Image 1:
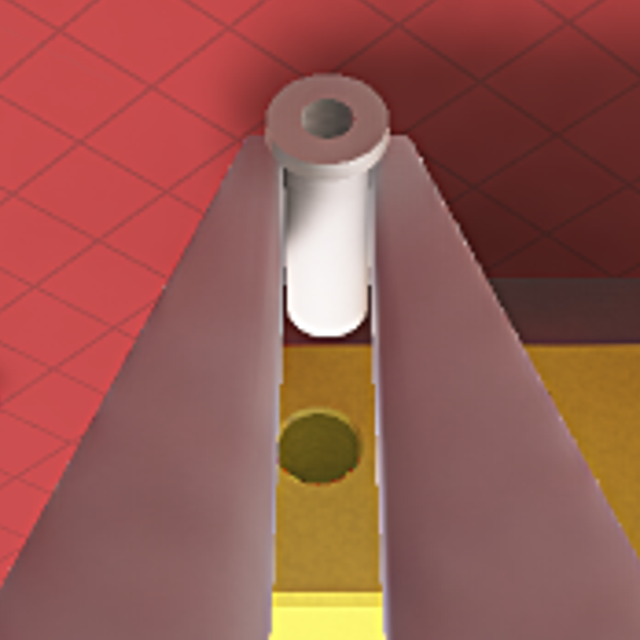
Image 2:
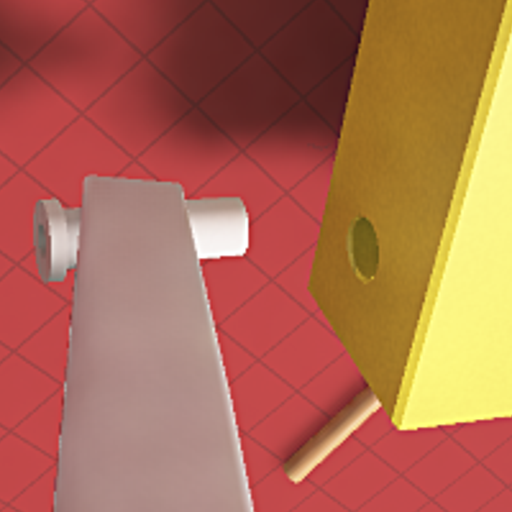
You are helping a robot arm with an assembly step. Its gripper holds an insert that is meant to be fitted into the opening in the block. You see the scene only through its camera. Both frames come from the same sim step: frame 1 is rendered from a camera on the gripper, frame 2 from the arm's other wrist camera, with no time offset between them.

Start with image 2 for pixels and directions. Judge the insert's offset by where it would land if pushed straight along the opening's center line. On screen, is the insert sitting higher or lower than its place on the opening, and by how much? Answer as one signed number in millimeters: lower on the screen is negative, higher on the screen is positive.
+4.1 mm
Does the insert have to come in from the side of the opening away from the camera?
Yes
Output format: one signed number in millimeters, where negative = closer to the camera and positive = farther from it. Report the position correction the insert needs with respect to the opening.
-4.0
